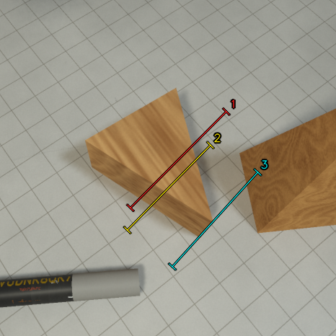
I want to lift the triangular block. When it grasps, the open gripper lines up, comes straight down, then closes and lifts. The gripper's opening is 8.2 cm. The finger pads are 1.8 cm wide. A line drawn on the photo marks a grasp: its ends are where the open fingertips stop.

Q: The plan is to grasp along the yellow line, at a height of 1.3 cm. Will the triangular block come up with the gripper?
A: Yes.
